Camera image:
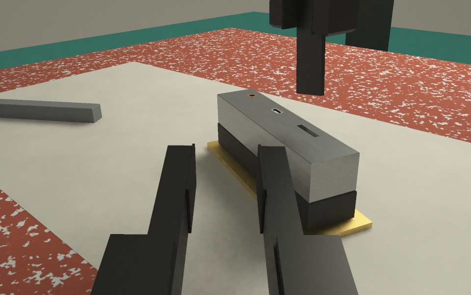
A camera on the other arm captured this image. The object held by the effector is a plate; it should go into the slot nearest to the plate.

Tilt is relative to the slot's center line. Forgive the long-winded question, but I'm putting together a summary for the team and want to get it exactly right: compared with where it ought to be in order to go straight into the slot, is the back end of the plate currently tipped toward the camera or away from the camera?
Away

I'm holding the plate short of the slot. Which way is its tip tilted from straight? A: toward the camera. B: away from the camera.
A

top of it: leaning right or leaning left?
left

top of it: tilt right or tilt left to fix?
right
